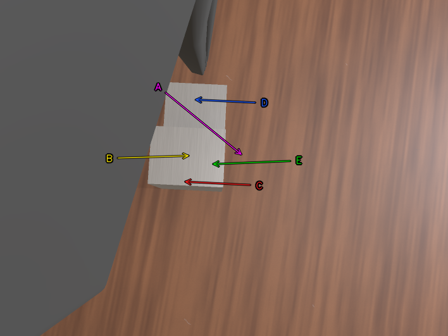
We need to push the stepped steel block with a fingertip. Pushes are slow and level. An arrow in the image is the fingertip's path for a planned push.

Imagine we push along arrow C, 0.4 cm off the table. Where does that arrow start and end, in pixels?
From (250, 184) to (185, 181)

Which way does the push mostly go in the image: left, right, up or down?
left

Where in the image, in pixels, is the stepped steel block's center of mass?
(191, 151)

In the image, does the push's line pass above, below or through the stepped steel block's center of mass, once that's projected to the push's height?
Below it

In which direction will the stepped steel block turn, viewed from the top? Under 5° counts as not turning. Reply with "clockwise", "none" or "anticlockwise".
clockwise
